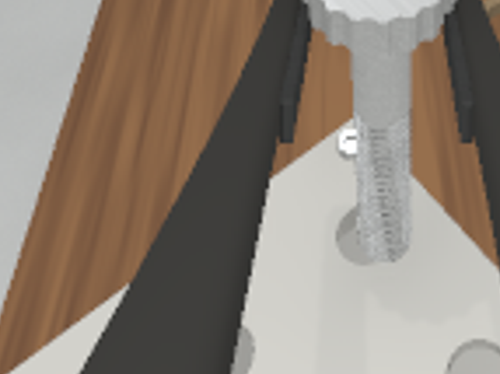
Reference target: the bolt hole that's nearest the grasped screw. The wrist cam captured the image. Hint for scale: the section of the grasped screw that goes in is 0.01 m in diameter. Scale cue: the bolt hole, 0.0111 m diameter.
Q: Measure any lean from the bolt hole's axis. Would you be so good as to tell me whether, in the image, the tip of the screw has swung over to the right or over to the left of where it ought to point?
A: It has swung 3° over to the left.

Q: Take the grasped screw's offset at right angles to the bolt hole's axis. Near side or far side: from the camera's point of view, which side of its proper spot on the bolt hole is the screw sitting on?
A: Near side

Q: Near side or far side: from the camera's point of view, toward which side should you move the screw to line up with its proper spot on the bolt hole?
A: Far side

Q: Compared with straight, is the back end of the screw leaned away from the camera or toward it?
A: Toward the camera

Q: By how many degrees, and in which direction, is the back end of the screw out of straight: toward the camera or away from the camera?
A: 3°, toward the camera

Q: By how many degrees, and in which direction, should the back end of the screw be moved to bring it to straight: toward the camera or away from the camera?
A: 3°, away from the camera

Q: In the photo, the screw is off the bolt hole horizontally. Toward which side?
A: The right side

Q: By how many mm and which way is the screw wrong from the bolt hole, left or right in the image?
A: 3.4 mm right
